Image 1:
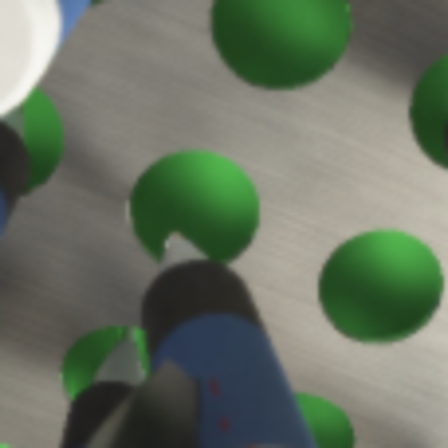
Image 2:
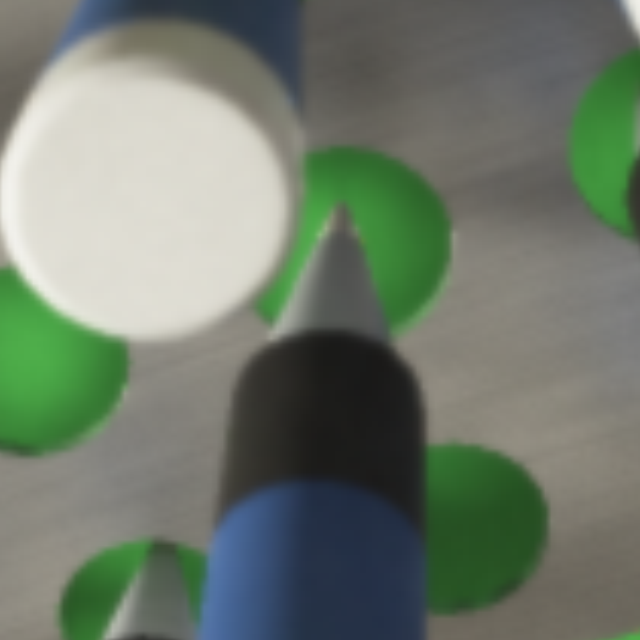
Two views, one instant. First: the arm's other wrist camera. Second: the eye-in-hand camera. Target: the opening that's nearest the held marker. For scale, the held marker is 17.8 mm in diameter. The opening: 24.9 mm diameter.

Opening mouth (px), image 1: (193, 213)
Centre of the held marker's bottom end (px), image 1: (174, 236)
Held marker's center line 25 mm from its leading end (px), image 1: (188, 283)
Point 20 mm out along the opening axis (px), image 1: (190, 255)
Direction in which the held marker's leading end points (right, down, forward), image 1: [-0.16, -0.44, 0.88]
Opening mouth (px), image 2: (342, 251)
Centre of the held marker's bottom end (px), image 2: (341, 209)
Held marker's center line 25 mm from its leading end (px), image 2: (333, 333)
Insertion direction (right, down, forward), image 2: [0.01, -0.62, 0.78]
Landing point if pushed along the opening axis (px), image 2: (341, 205)
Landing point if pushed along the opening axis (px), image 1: (175, 234)
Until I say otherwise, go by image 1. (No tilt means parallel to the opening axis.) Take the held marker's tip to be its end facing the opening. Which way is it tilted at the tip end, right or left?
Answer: left
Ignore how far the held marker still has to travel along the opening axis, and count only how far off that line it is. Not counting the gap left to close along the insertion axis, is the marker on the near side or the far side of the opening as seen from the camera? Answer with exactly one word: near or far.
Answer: far
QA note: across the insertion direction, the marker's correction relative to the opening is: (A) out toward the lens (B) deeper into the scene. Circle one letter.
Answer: A
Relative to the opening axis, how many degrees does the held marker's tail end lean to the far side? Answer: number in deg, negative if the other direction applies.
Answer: -5
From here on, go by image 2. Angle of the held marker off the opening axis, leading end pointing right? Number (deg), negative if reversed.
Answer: 4
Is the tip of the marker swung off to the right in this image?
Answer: Yes.
